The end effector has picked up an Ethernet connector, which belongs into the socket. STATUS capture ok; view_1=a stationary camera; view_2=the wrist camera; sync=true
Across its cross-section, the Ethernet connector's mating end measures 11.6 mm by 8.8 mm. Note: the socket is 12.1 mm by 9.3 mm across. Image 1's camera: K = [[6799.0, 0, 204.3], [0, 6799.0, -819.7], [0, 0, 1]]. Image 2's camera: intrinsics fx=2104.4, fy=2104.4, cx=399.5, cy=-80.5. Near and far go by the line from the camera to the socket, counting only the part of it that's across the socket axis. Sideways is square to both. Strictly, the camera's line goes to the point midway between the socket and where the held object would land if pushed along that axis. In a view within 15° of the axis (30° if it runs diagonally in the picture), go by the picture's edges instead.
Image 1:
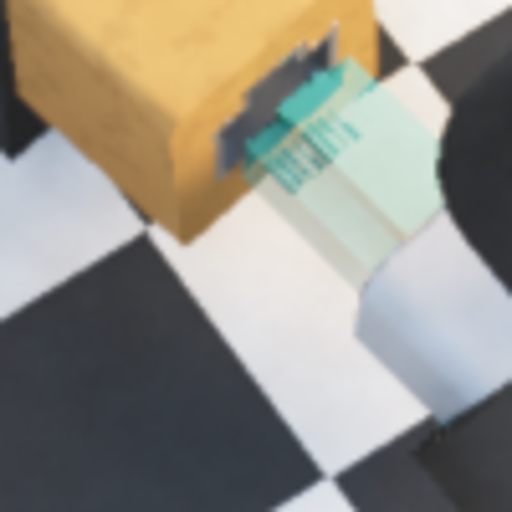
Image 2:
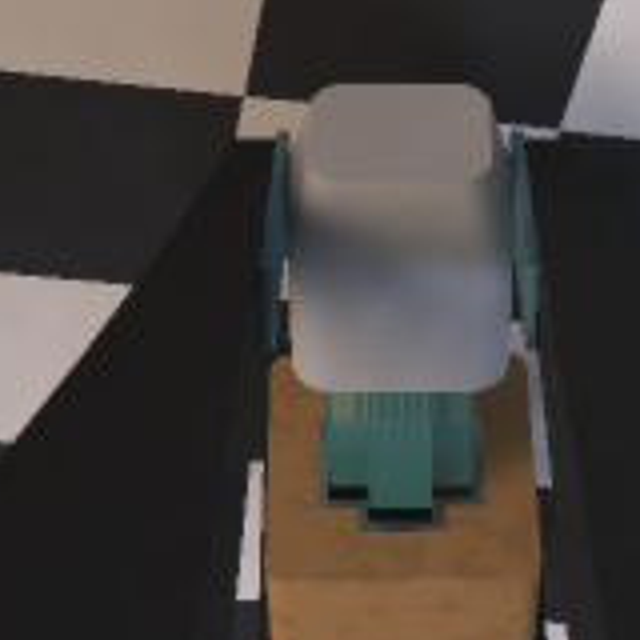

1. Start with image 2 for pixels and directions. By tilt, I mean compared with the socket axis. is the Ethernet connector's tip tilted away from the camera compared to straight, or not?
no
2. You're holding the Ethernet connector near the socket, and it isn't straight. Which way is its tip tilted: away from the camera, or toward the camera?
toward
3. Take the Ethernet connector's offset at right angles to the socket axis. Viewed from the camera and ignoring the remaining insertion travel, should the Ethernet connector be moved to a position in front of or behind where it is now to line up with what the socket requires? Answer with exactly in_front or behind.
behind
